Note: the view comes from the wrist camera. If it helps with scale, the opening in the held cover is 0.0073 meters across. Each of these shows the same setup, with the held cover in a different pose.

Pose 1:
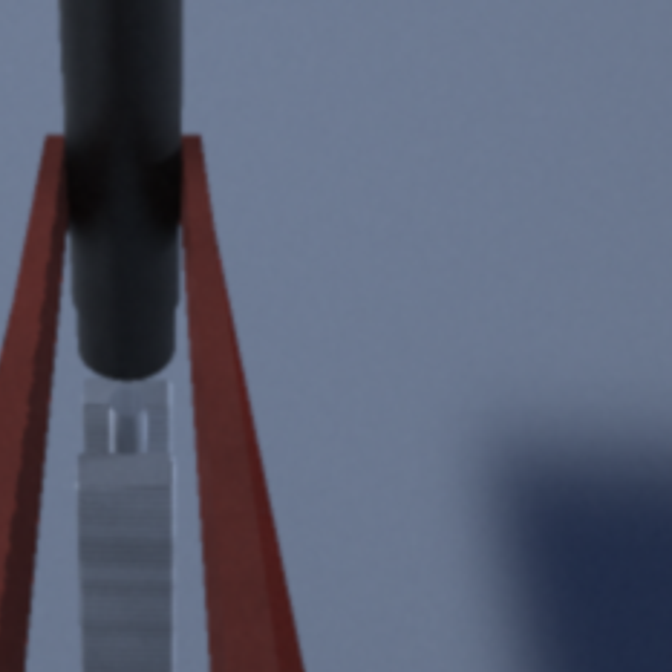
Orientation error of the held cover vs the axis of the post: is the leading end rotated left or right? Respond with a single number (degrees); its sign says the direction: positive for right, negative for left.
0
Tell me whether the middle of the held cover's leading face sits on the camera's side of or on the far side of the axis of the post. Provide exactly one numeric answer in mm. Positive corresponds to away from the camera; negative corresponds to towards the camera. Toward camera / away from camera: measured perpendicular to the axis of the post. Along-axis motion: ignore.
0.2
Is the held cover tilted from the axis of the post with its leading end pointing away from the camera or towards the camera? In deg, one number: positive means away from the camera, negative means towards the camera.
0
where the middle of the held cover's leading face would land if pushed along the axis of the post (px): [127, 401]

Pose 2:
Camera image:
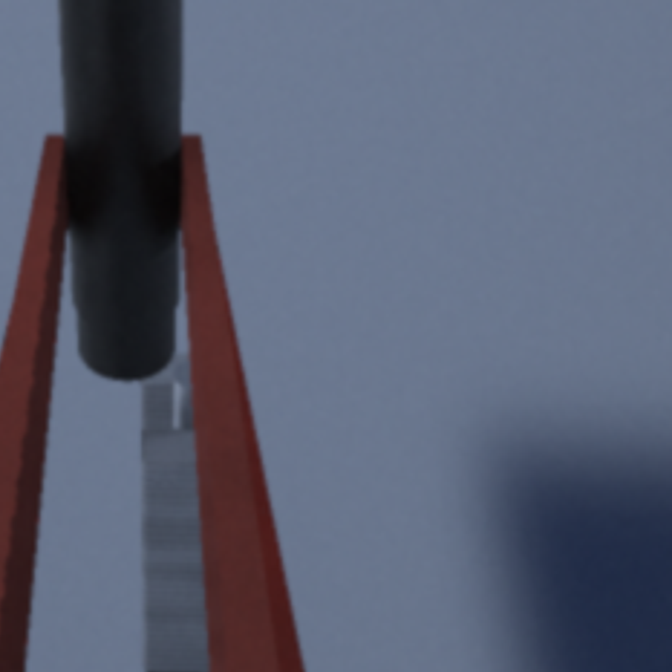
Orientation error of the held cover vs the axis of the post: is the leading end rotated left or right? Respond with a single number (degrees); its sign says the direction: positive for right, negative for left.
0
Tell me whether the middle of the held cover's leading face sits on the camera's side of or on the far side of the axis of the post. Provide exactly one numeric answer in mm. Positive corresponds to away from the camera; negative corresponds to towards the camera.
4.8
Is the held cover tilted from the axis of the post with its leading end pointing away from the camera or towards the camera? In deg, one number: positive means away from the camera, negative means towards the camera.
0
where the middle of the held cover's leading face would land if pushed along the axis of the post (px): [126, 352]

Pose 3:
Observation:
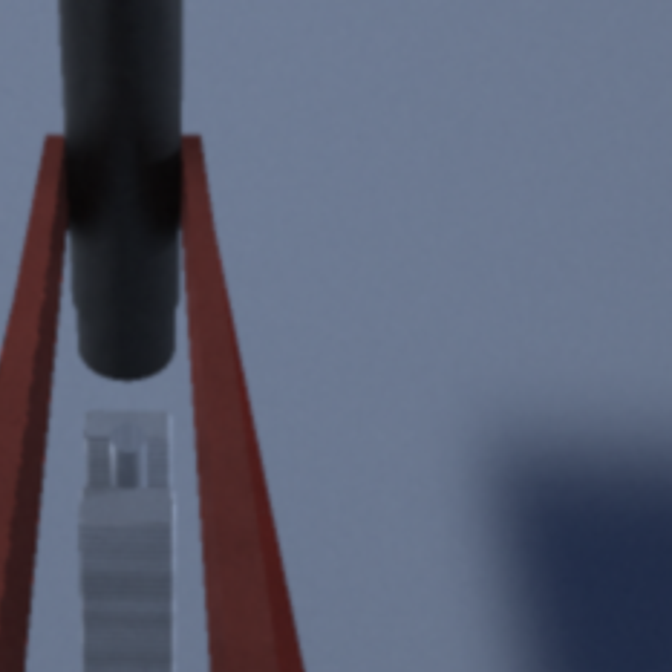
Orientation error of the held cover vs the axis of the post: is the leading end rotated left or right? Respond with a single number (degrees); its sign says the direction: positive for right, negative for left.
0
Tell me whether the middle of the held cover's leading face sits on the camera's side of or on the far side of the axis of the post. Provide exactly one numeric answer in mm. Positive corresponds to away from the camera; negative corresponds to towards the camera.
0.0
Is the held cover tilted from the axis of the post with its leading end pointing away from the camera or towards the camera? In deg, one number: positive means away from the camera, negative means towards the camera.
0
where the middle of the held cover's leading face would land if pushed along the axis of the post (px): [128, 437]

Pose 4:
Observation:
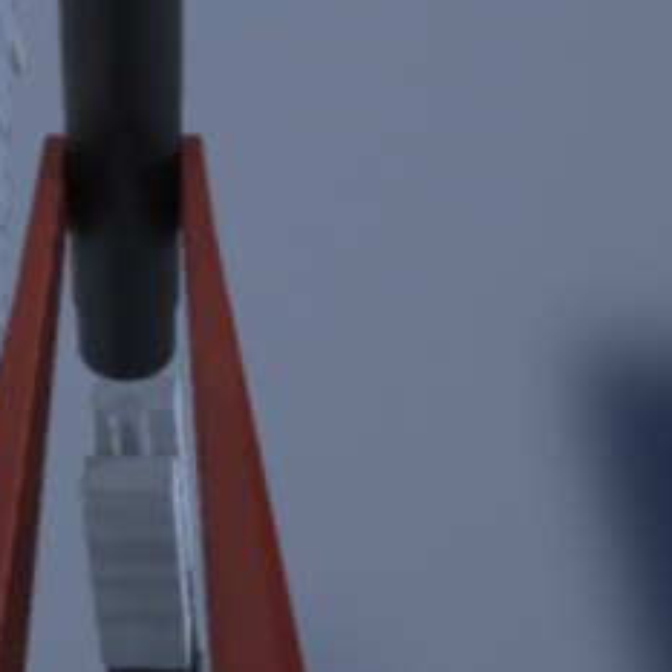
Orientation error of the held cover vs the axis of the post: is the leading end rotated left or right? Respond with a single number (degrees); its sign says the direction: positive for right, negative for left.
-5
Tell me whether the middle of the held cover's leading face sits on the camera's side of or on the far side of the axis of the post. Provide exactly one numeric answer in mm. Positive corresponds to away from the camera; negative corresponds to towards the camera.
-0.8
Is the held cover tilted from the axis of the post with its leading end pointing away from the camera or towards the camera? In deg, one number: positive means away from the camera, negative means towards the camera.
-4
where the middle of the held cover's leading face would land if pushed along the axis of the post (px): [134, 410]

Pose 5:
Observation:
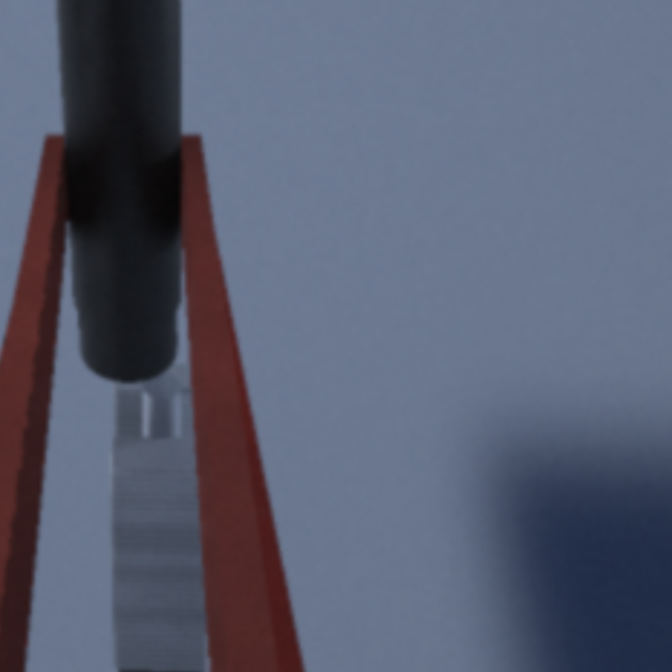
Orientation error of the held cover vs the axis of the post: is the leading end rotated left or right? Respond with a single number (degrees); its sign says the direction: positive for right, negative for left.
1
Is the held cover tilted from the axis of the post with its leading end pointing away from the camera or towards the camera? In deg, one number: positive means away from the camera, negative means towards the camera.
-1
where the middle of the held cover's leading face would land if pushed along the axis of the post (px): [129, 385]

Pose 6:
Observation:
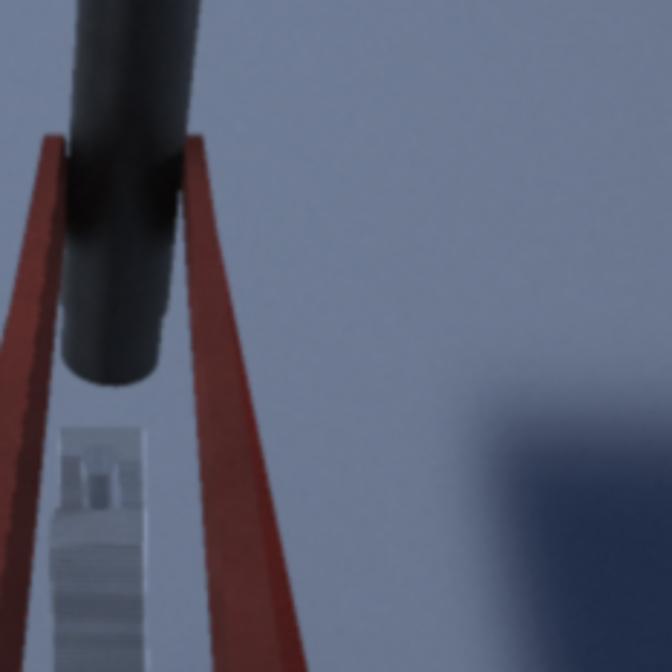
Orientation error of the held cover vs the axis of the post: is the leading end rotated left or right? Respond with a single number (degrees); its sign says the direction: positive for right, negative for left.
-5
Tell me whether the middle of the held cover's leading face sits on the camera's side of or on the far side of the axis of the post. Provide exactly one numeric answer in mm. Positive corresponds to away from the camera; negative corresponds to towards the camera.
1.1
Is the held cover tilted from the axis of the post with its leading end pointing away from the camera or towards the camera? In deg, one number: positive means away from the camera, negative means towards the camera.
-5
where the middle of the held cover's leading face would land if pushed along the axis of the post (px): [112, 453]
